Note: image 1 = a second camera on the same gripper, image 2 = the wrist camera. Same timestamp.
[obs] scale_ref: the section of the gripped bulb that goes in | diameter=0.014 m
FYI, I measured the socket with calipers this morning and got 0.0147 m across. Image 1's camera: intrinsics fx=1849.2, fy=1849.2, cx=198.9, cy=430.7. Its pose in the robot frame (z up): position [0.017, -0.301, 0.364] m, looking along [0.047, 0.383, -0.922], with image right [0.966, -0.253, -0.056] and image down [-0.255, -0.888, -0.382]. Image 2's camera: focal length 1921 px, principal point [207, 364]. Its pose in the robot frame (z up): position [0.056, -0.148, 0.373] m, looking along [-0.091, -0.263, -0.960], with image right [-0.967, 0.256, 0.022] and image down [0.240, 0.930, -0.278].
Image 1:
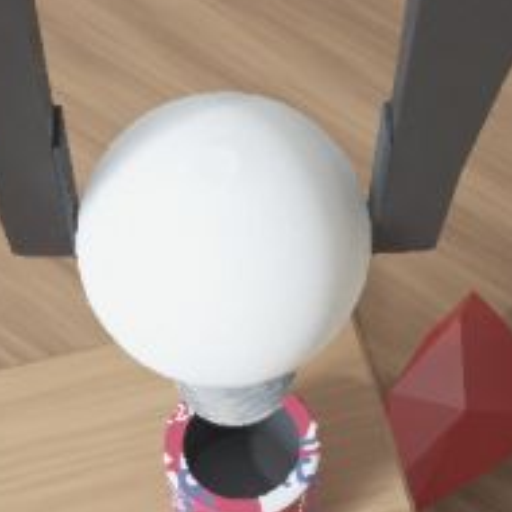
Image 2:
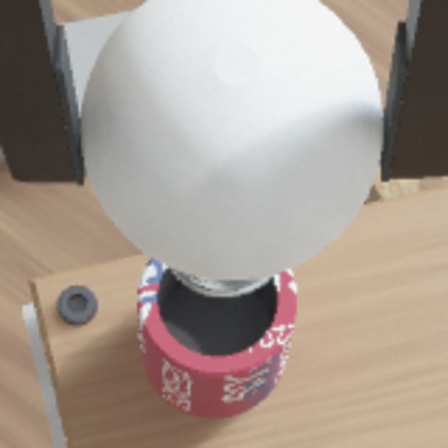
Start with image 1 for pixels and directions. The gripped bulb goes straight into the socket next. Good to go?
Yes. It's lined up and straight, so guide it straight in.
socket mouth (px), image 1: [241, 444]
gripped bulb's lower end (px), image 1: [235, 372]
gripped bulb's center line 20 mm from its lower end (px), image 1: [228, 292]
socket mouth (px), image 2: [217, 298]
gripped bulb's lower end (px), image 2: [222, 240]
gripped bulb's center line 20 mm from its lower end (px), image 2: [227, 172]
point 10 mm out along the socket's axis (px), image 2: [219, 271]
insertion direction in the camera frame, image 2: [-0.02, 0.28, 0.96]
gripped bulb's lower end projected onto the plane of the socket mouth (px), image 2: [217, 300]
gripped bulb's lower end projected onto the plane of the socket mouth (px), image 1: [242, 443]
